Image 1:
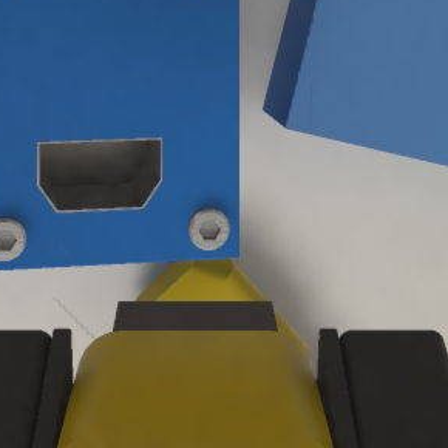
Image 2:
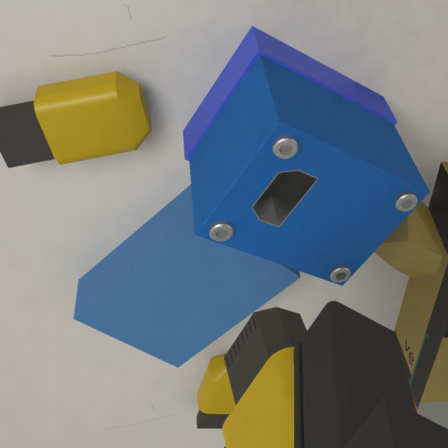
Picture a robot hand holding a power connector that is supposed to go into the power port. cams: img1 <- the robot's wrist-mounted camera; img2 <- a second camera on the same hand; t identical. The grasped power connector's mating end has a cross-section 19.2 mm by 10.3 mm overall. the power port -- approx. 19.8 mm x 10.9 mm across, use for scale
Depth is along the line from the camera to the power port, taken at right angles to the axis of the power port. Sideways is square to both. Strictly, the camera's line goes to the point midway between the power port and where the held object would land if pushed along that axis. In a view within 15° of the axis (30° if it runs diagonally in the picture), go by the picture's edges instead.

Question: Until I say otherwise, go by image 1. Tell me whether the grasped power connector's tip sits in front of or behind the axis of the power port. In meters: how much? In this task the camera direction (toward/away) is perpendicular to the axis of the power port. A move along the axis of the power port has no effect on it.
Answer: Behind, 0.012 m
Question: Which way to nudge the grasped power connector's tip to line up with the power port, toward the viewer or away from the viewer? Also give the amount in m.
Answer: Toward, 0.012 m
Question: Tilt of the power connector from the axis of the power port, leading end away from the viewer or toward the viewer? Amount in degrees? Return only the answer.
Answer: Away, 5°
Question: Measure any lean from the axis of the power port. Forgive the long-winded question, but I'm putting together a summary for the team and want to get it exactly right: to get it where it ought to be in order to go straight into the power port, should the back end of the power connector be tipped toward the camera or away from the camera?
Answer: Away
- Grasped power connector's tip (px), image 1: [195, 342]
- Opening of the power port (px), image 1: [100, 175]
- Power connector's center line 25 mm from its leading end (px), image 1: [195, 432]
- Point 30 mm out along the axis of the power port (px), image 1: [120, 227]
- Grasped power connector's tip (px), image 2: [258, 339]
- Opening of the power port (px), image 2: [281, 196]
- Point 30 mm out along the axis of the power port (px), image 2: [301, 276]
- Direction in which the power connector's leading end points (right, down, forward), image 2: [-0.28, -0.46, 0.85]
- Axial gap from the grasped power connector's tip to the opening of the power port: 0.046 m
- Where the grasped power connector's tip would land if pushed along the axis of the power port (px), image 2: [236, 203]
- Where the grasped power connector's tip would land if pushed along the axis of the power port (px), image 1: [145, 235]
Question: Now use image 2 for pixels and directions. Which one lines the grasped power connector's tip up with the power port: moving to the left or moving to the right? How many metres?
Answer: Right, 0.013 m
